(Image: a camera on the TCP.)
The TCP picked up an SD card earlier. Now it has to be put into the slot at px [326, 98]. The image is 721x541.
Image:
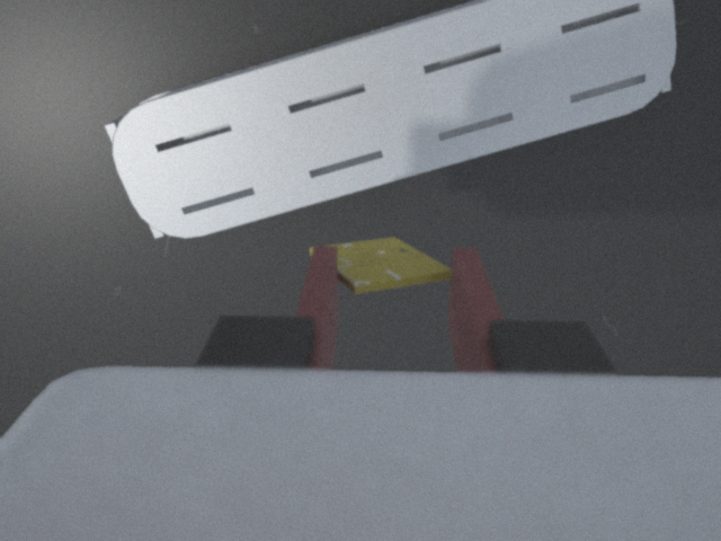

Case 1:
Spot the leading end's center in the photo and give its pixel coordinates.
(353, 245)
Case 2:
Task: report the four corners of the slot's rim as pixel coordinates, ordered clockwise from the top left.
(287, 105), (363, 83), (365, 91), (290, 113)
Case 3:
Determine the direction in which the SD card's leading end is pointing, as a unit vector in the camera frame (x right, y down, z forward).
[-0.38, -0.29, 0.88]
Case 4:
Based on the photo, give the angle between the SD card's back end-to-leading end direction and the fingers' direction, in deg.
24°
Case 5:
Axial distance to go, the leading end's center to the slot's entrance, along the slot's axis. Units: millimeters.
Can't tell exactly when looking along the axis: roughly 31 to 52 mm. A look from the side would settle it.
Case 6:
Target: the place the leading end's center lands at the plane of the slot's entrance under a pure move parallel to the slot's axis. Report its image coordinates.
(345, 196)
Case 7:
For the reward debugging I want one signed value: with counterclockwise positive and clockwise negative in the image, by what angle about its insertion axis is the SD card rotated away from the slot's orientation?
-16°
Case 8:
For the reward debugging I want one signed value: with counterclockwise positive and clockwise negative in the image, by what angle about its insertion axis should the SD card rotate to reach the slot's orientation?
16°
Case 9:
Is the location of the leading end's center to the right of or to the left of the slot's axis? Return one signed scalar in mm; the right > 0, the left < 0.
5.3
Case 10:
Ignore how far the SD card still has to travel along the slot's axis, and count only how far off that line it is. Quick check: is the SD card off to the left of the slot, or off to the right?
It's off to the right.
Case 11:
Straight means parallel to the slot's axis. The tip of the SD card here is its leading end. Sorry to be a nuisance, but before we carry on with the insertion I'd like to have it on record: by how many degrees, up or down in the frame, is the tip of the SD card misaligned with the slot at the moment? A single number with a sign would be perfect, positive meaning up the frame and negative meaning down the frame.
-5°
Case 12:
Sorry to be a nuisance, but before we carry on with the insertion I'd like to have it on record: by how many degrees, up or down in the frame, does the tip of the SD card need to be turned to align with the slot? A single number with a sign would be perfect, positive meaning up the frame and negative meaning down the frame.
+5°
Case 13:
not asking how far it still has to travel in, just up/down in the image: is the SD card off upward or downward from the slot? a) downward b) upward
a
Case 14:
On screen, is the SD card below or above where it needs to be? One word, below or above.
below
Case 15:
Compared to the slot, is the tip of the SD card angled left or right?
Left.
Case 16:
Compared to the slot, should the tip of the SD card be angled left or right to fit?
Right.
